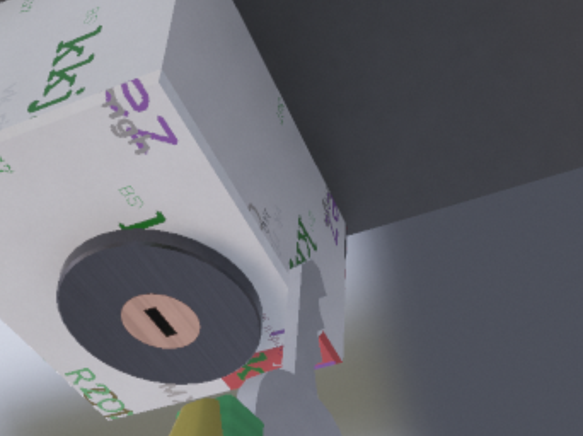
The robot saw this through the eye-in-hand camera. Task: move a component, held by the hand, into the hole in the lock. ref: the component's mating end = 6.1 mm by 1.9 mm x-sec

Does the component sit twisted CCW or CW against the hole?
It sits twisted 8° CCW.

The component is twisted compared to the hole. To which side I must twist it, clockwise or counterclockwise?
Clockwise

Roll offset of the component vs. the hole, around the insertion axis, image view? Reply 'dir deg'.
ccw 8

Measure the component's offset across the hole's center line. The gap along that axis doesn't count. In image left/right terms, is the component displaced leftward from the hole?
No

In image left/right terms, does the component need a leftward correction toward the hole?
Yes

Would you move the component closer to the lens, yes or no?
No
